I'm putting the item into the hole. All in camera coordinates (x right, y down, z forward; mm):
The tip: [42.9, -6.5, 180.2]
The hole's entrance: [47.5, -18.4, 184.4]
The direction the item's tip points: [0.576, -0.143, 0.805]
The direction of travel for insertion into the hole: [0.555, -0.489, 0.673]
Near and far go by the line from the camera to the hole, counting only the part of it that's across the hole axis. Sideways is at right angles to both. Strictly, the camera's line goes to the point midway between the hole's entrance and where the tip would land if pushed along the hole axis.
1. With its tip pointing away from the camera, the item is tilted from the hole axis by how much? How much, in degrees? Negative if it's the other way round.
17
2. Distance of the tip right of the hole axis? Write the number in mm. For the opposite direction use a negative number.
5.0
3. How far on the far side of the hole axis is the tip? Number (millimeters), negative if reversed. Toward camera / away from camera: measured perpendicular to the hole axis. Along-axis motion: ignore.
5.6
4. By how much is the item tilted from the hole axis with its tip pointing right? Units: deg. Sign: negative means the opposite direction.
13
